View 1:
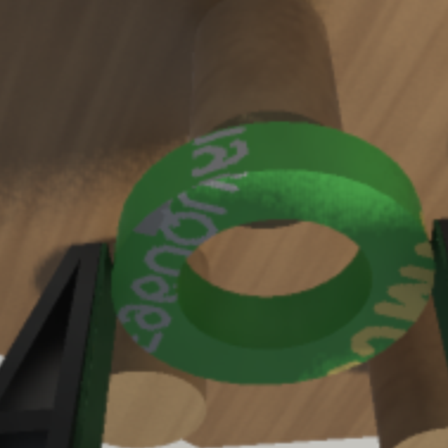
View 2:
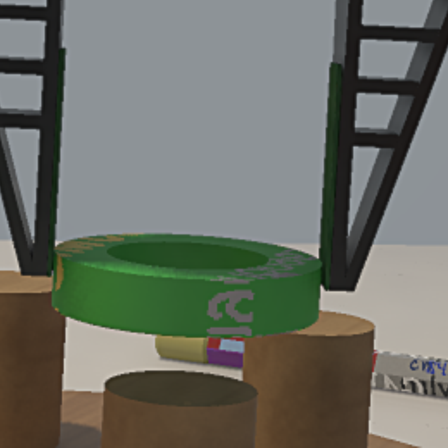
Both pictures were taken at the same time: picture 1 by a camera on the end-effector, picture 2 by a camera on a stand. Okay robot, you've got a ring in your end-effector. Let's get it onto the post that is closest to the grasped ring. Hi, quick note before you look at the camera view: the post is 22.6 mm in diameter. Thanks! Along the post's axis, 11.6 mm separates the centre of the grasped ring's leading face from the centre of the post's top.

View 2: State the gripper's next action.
It's lined up and straight, so push it straight on.

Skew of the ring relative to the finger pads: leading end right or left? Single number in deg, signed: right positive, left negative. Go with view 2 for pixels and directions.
0
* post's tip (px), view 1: x=268, y=172
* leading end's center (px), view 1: x=272, y=235
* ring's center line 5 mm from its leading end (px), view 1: x=273, y=267
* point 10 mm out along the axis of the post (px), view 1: x=271, y=227
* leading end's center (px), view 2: x=185, y=310
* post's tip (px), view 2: x=181, y=387
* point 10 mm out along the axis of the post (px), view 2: x=185, y=320
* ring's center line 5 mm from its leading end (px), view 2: x=187, y=276
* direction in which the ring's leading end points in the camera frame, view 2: [-0.06, 1.00, 0.05]
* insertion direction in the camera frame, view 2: [-0.06, 1.00, 0.06]
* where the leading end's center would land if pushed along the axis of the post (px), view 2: x=180, y=388
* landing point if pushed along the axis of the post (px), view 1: x=268, y=171
